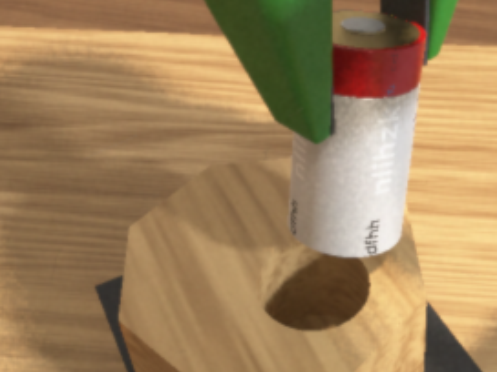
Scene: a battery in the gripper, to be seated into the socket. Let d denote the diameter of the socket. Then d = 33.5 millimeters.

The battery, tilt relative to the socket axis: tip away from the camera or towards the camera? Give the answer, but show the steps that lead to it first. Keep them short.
If it were straight, the battery would be seen about 43° from end-on
It's seen about 58° from end-on
Its rear end leans 58 - 43 = 15° away from the camera, so its tip points towards the camera
So: Towards
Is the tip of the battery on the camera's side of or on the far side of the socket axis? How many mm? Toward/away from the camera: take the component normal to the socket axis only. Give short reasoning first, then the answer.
Tip at [344, 226], socket at [312, 283]
Gap along the axis ≈ 12.3 mm
Pushed straight in, it lands at [345, 254]
Its miss has a component of 28.0 px away from the camera
Scale that way ≈ 2.61 px/mm
Offset = 28.0 / 2.61 = 10.7 mm
So: 10.7 mm to the far side
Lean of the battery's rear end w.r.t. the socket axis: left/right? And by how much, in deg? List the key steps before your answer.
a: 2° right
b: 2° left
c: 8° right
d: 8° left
Tip at [344, 226]
50 mm back along its center line: [359, 67]
If it were straight, that would be at [337, 93]
The difference has a component of 25.3 px right
At about 3.85 px/mm, that's 25.3 / 3.85 = 6.6 mm
Its rear end leans asin(6.6 / 50) = 8° that way, so its tip points left
So: c
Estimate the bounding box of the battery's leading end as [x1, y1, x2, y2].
[287, 197, 400, 258]
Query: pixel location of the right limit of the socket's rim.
[370, 280]
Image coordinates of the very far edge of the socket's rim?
[310, 241]
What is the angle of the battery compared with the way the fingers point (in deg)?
17
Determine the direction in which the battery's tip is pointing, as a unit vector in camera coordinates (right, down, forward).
[-0.03, 0.90, 0.43]
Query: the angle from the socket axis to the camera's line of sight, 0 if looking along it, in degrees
39
